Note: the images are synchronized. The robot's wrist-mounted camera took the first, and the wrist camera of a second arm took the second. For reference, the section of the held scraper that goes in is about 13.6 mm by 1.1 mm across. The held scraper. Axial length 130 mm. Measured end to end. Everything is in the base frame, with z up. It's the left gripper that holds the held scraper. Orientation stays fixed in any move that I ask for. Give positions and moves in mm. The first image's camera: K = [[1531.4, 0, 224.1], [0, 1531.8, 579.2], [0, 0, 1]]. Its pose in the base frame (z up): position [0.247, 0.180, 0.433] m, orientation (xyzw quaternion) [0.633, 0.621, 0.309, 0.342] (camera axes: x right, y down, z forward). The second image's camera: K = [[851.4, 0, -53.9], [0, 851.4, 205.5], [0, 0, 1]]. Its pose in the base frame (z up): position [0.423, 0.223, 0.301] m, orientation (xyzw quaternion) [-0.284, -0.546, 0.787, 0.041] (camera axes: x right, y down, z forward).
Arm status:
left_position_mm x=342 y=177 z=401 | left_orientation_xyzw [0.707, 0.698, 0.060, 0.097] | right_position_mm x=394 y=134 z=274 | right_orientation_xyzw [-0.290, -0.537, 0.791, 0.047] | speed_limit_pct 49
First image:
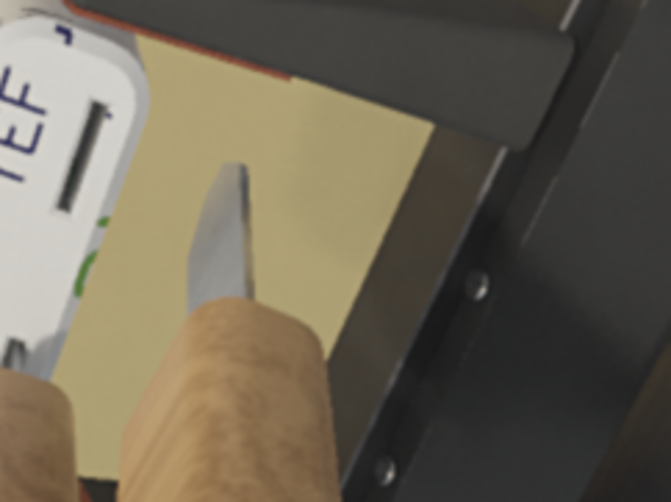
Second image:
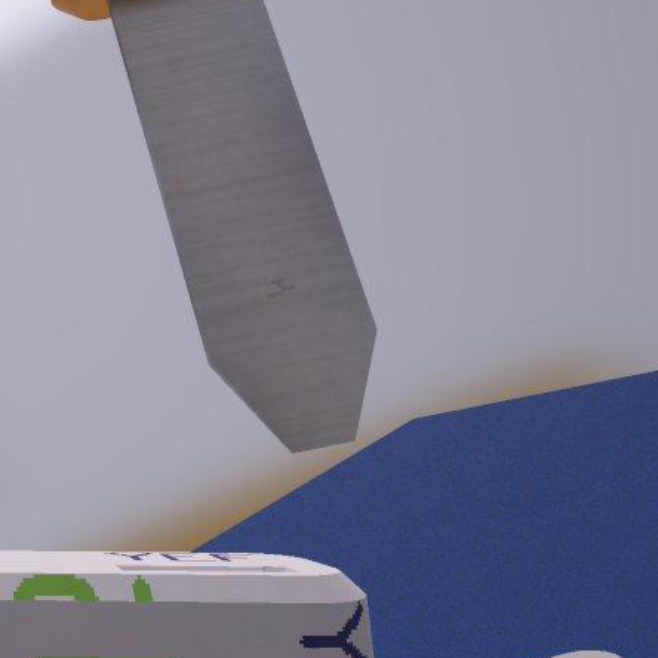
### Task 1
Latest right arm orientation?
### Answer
[-0.290, -0.537, 0.791, 0.047]
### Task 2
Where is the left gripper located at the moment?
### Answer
x=342 y=177 z=401
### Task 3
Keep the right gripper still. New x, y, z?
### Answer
x=394 y=134 z=274
